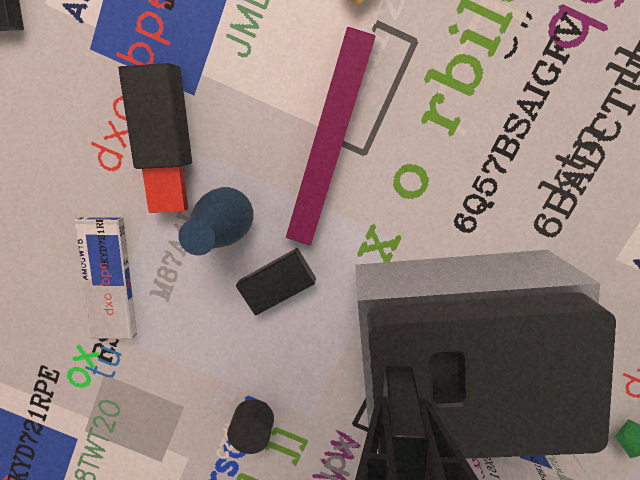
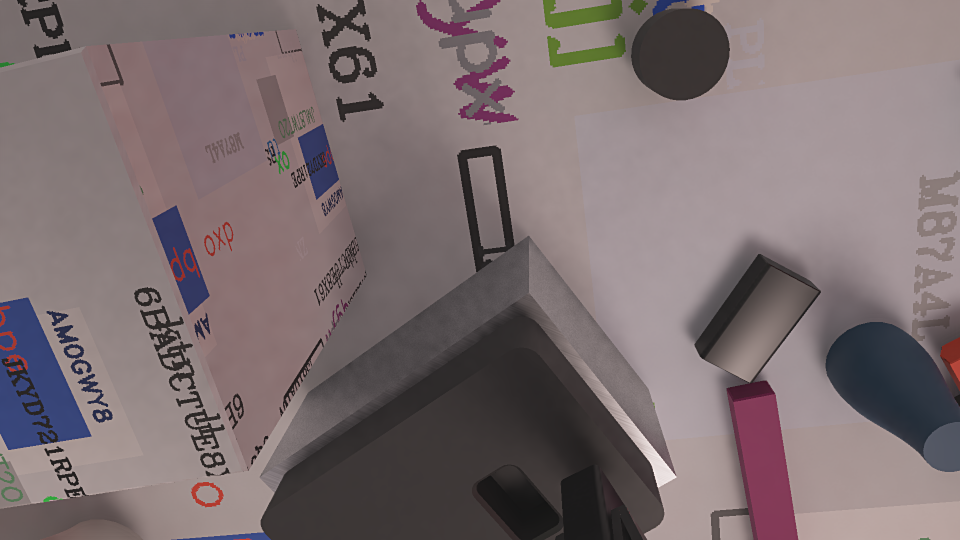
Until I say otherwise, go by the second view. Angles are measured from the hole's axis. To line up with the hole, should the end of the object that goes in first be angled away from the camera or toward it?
toward

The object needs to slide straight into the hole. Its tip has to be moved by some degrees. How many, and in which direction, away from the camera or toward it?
3 degrees, toward the camera.

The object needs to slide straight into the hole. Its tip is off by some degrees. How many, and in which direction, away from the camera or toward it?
3 degrees, away from the camera.

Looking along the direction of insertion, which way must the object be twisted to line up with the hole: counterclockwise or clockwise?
counterclockwise

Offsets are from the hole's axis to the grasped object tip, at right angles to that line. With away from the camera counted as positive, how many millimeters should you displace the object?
6.7 mm

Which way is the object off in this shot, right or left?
It's off to the right.
